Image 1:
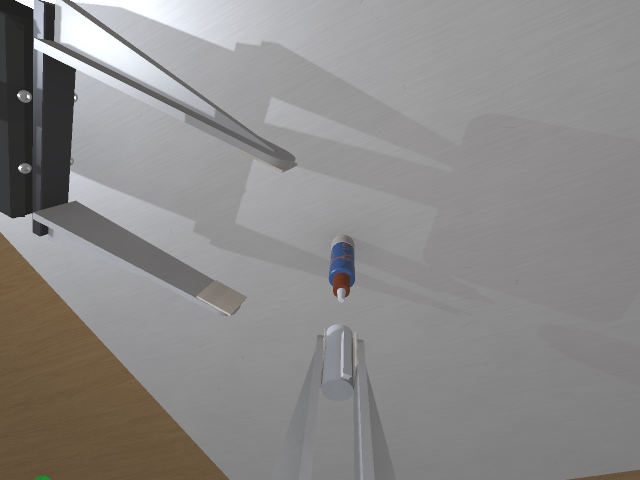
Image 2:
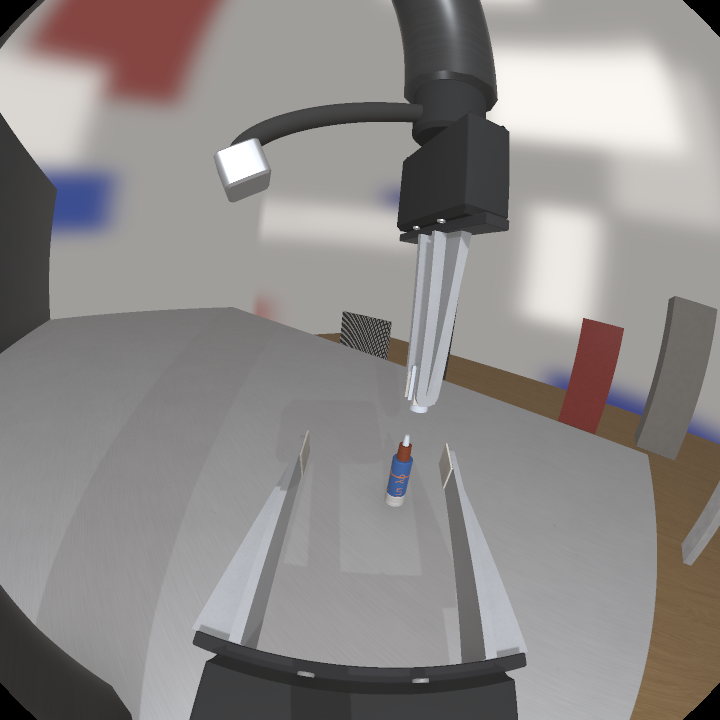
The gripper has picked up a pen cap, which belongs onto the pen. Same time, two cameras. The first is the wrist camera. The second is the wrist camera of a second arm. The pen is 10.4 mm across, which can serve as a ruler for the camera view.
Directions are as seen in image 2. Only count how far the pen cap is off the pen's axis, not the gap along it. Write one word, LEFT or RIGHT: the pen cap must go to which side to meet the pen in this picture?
LEFT
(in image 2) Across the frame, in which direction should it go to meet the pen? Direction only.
left
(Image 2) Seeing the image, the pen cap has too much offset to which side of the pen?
The right
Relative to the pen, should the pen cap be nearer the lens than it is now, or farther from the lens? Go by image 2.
Nearer
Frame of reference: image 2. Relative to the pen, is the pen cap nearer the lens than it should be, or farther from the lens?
Farther
